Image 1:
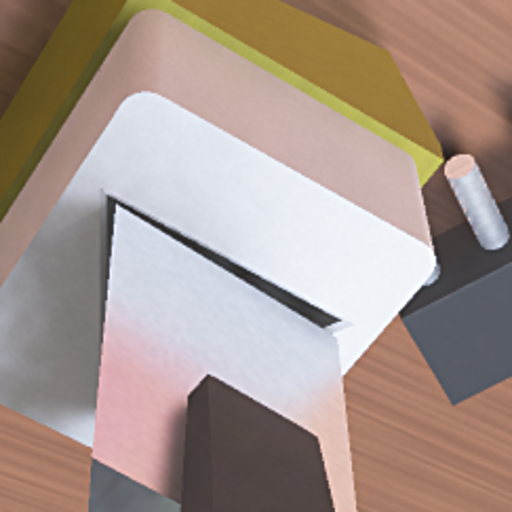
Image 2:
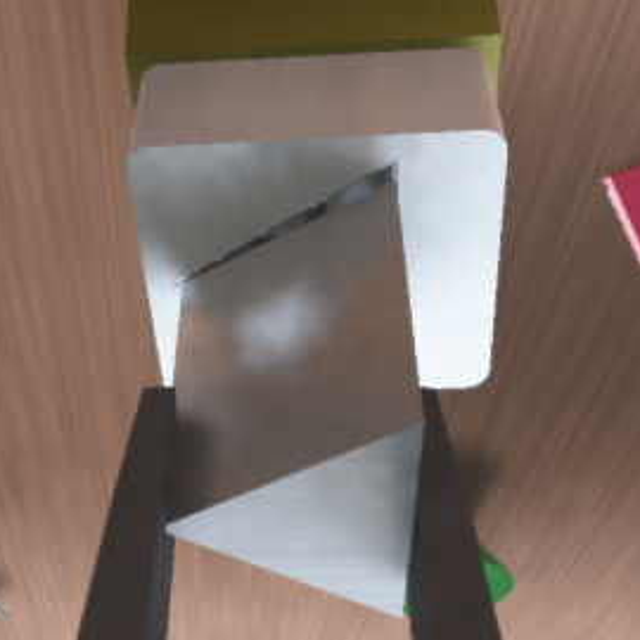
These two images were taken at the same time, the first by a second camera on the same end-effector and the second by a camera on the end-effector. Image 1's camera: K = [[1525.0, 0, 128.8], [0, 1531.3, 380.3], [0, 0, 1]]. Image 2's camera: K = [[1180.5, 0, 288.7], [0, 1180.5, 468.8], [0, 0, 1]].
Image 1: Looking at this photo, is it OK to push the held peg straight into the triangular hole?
No. Twist the held peg 3° anticlockwise, as seen from its back end. Then guide it straight in.
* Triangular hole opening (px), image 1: (184, 318)
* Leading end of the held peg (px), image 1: (184, 325)
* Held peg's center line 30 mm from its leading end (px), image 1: (180, 487)
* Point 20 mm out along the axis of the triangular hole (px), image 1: (182, 420)
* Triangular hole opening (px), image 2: (321, 277)
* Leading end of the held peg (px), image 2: (319, 283)
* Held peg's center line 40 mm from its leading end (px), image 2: (326, 493)
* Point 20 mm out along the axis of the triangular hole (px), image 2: (324, 372)
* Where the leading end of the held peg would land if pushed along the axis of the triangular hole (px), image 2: (319, 278)
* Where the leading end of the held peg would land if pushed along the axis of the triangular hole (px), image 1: (184, 320)
